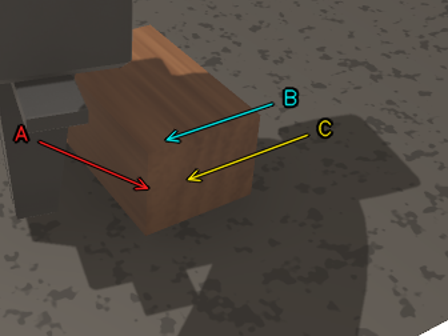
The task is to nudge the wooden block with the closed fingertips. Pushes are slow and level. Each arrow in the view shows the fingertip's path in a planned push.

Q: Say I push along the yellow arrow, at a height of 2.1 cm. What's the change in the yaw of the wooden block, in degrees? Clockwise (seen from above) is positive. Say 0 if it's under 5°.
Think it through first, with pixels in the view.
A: The push goes from (307, 135) to (188, 179).
In the view, it goes mostly left.
The center of mass is at (148, 120).
The push's line passes below the center of mass.
Pushing left, below the center of mass, turns it clockwise.
Answer: 35
